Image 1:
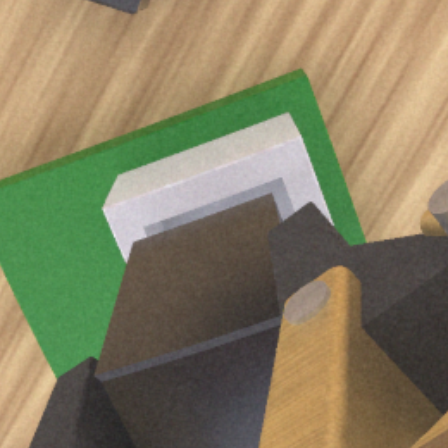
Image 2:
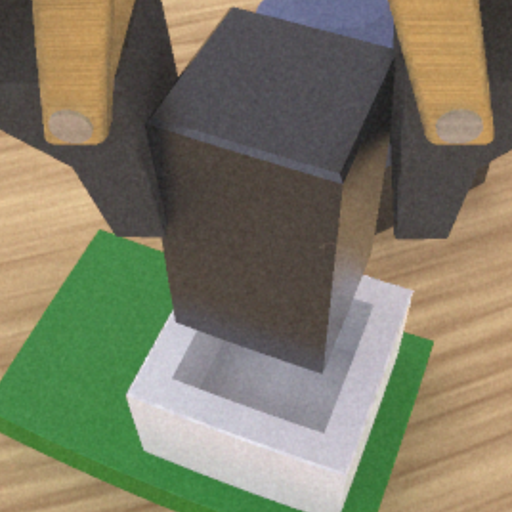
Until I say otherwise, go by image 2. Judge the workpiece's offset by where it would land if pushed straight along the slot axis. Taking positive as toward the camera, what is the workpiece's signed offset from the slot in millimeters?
-2.8 mm
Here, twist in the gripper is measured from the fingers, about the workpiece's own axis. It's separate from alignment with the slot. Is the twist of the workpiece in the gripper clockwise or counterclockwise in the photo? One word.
clockwise
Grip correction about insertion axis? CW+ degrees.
-18°
